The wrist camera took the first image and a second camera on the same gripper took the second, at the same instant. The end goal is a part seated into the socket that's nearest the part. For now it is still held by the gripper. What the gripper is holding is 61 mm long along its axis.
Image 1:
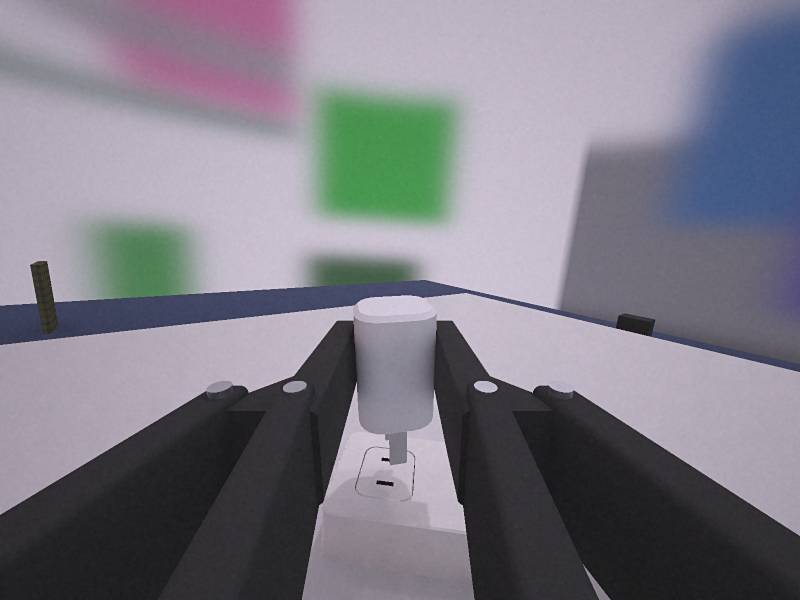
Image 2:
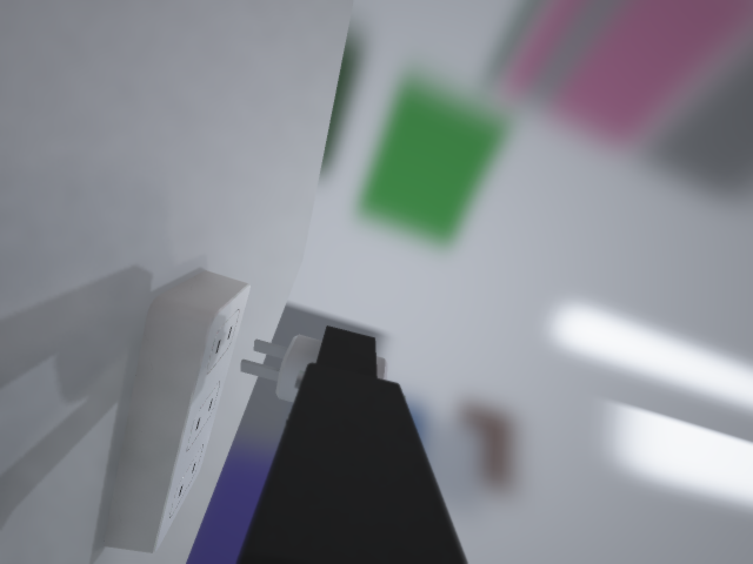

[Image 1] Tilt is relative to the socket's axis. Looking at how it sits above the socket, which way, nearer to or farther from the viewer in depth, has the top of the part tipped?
Toward the viewer

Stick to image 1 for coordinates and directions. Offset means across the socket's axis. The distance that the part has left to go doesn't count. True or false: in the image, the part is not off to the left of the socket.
True

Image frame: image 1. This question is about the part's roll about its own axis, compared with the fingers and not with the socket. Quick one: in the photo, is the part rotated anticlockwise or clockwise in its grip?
It's rotated anticlockwise in its grip.

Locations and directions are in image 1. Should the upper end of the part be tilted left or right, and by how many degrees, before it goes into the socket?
Right, 4 degrees

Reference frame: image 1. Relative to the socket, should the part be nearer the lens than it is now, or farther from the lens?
Farther

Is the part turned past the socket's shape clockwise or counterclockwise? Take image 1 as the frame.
counterclockwise

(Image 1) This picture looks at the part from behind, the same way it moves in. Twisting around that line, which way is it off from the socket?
Counterclockwise.
